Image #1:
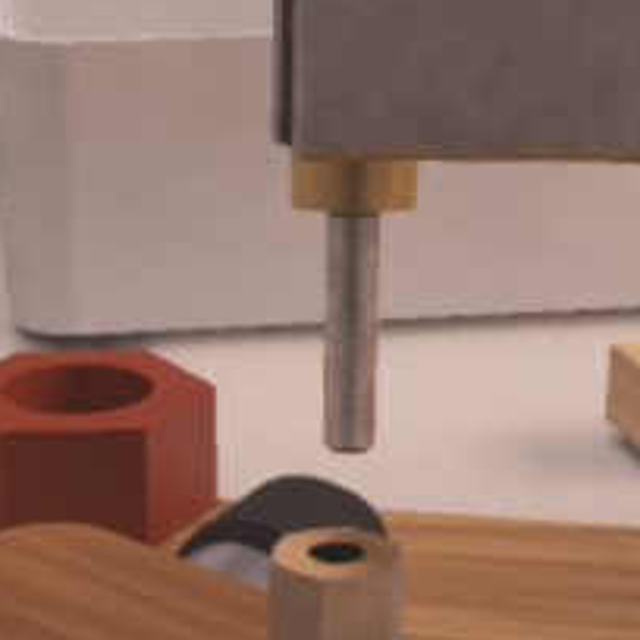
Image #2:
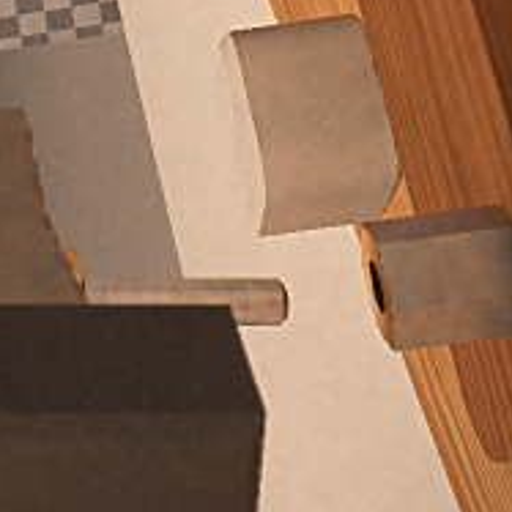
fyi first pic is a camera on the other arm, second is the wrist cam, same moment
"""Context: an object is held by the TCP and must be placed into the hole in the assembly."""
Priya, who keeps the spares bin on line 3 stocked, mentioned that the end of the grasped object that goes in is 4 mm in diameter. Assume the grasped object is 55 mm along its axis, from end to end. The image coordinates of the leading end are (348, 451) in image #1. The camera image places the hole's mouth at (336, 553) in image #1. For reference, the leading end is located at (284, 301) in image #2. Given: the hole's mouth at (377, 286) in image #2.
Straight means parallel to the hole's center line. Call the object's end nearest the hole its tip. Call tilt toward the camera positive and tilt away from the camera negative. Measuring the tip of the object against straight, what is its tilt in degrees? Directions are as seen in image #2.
-7°
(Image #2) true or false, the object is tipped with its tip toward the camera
false
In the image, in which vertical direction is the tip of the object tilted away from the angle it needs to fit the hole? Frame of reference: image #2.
Down
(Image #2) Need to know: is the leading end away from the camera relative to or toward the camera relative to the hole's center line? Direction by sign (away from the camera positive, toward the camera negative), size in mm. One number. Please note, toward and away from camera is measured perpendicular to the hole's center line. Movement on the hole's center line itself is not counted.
-0.9
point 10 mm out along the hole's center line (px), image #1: (338, 429)
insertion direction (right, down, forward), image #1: [0.02, 0.91, 0.42]
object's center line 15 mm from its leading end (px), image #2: (111, 301)
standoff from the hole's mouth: 8.1 mm
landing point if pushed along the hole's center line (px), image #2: (379, 288)
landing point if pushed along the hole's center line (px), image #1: (346, 551)
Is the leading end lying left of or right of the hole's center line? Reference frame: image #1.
right
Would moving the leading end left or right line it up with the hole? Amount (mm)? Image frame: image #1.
left, 0.8 mm
